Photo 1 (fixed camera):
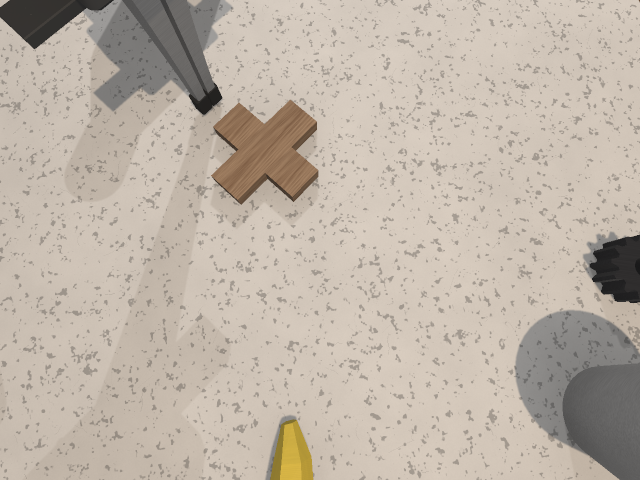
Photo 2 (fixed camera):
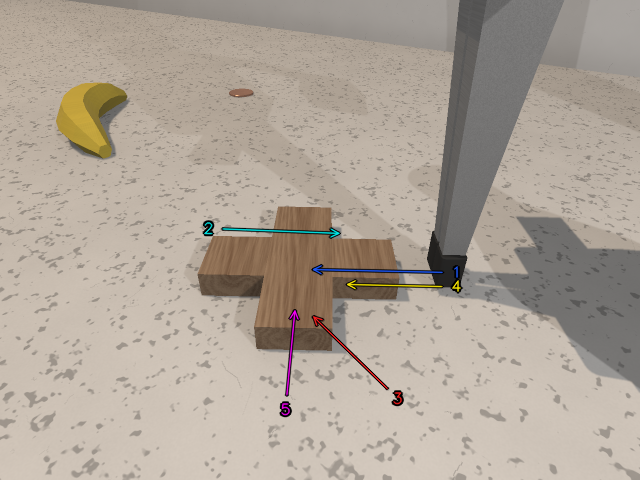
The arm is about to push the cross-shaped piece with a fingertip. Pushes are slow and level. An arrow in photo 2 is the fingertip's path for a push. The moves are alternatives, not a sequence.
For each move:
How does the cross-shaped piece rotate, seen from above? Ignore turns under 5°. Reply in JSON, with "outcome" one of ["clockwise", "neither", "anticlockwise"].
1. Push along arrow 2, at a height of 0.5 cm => {"outcome": "clockwise"}
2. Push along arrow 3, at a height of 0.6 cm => {"outcome": "clockwise"}
